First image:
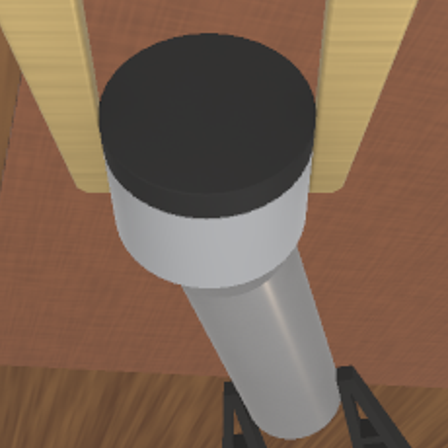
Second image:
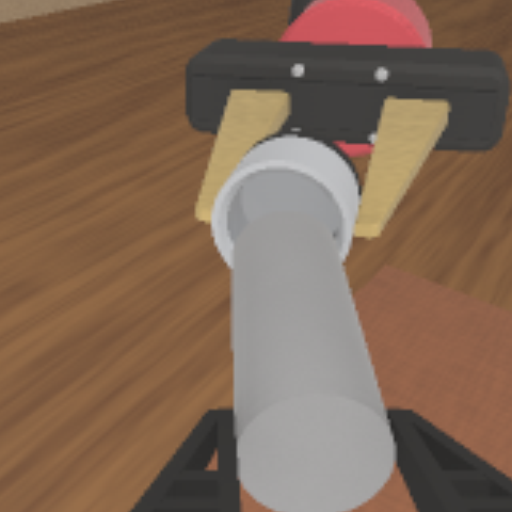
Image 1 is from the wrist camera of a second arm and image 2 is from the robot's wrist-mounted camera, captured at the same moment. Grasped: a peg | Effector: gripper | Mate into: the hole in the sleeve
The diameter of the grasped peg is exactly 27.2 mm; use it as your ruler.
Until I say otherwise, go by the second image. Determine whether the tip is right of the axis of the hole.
yes

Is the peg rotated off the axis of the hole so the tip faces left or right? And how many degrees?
left, 13°

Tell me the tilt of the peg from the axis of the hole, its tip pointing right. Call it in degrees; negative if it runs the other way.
-13

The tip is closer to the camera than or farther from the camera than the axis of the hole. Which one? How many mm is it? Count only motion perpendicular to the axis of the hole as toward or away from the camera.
farther, 1 mm

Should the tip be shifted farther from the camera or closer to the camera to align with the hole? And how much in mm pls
closer, 1 mm
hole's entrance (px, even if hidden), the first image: [210, 209]
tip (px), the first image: [230, 243]
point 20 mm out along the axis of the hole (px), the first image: [212, 266]
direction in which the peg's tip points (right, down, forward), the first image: [-0.24, -0.44, -0.86]
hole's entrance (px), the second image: [280, 228]
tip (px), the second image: [284, 259]
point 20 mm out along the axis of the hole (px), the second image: [265, 260]
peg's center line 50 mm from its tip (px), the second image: [302, 374]
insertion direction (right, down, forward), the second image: [0.25, -0.46, 0.85]
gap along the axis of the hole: 14 mm
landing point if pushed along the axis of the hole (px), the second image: [294, 237]
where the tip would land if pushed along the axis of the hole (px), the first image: [229, 201]

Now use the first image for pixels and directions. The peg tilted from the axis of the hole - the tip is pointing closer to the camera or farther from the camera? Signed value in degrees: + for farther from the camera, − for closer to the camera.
0
